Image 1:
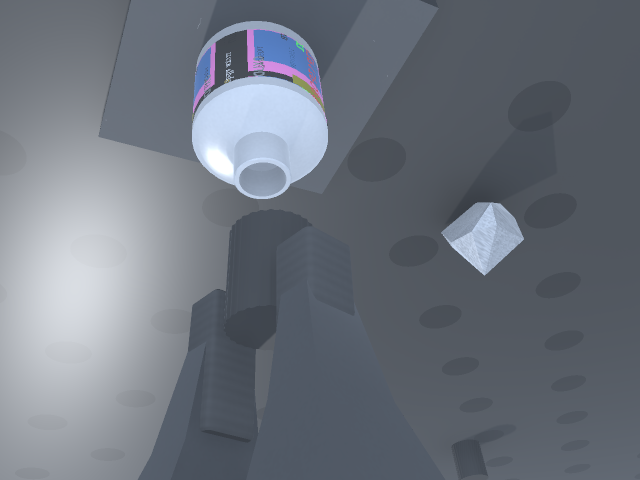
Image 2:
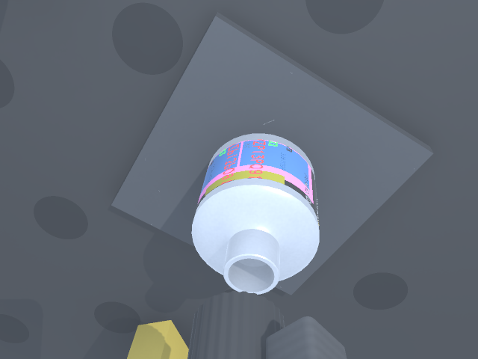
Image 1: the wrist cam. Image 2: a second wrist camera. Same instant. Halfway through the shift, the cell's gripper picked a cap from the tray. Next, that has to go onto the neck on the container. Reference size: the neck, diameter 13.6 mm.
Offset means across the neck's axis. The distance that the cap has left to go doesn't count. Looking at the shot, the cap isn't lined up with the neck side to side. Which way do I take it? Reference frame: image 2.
Right

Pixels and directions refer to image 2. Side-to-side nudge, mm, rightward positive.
1.5 mm

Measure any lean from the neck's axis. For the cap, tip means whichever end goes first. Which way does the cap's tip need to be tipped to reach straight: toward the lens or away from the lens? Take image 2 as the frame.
Toward the lens, by 4°.

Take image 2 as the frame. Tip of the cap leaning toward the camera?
No

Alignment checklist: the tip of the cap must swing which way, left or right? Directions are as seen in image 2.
right

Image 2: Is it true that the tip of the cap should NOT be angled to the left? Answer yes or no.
yes

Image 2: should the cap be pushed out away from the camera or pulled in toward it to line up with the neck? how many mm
pushed out away from the camera, 1.8 mm
